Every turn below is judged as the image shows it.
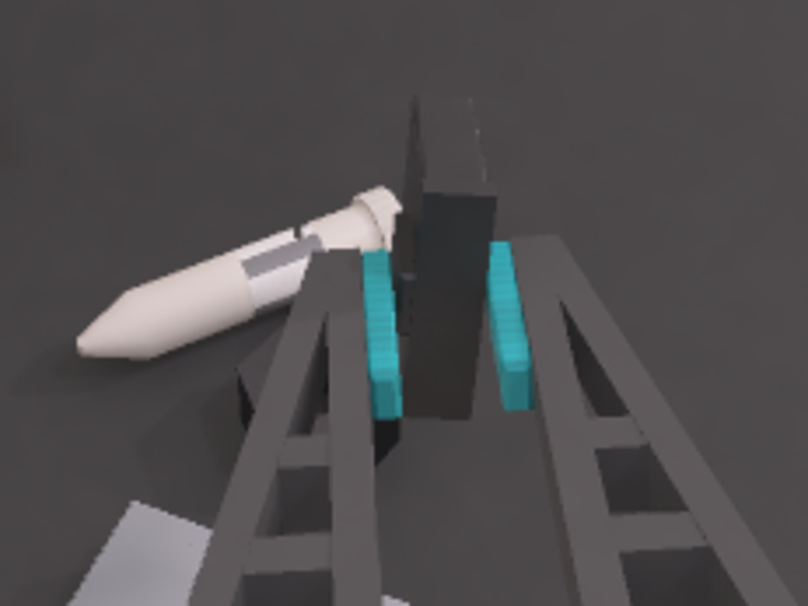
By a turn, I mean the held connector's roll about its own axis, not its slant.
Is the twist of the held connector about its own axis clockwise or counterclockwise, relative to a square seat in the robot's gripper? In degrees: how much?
8 degrees clockwise
